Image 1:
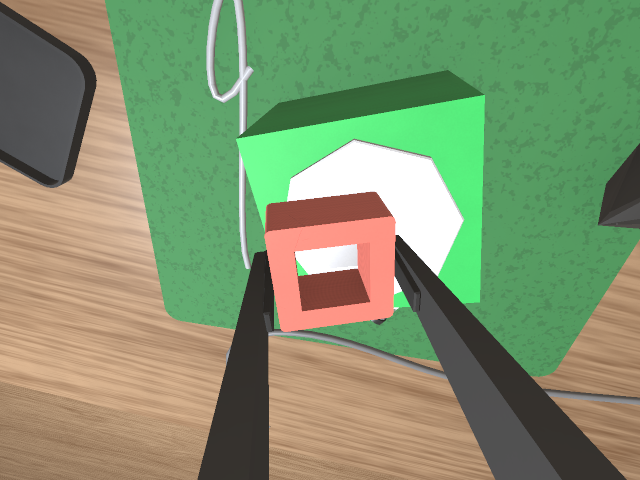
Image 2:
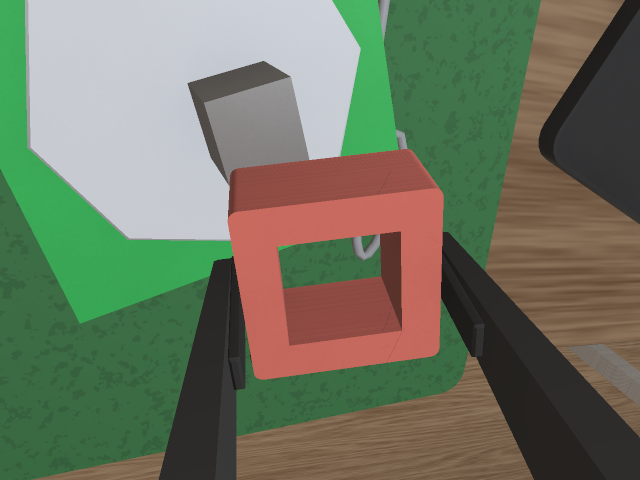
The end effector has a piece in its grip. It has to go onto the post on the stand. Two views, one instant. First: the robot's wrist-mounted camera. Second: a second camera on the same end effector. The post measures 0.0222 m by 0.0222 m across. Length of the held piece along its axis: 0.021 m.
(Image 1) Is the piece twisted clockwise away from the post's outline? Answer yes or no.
Yes
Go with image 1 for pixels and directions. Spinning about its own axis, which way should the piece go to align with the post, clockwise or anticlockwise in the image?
It should go anticlockwise.
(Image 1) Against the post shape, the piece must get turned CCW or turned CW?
CCW
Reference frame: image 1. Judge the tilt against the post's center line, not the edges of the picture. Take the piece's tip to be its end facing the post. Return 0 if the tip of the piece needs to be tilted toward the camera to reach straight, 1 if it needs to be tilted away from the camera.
0
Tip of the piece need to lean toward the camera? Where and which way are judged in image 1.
Yes
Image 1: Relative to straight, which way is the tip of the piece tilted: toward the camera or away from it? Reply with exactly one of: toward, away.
away
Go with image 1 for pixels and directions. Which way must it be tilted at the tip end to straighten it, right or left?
right
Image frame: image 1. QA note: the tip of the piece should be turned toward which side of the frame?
Right
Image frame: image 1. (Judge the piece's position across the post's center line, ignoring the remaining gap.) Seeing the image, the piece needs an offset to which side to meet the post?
The right
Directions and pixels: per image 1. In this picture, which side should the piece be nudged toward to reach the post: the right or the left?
It should be nudged toward the right.
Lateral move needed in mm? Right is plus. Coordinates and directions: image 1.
9 mm
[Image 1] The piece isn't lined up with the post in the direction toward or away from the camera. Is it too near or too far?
Too near
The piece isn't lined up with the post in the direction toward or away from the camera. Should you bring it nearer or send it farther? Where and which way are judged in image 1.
Farther
